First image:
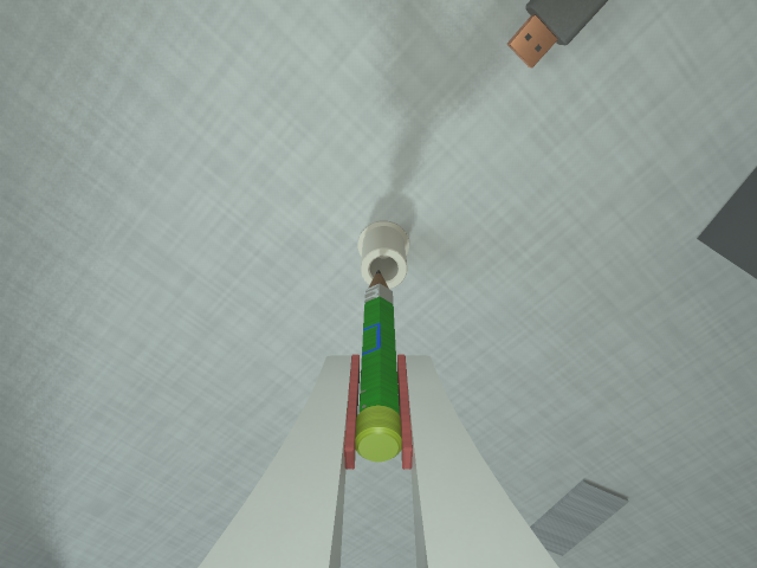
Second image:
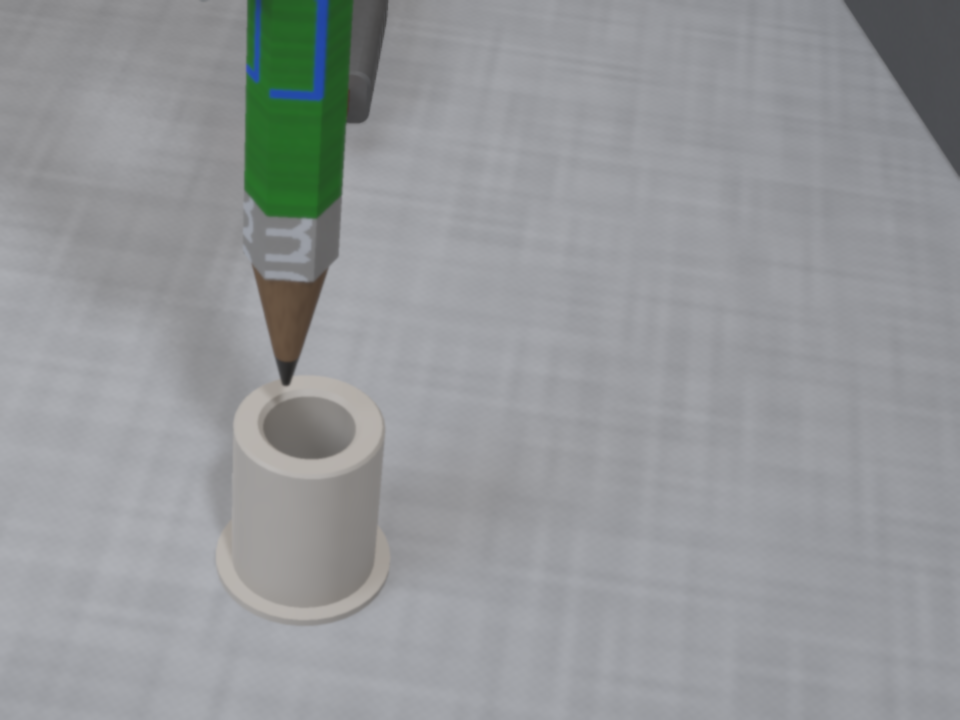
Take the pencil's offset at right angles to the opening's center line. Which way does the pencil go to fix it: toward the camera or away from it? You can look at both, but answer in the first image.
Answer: Away from the camera, 2 mm.
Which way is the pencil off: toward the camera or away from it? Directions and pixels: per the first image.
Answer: Toward the camera, 2 mm.
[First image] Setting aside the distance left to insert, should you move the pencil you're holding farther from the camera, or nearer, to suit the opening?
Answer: Farther
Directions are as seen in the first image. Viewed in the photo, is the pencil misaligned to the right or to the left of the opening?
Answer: Left
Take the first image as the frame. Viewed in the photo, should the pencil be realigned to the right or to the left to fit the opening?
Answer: Right
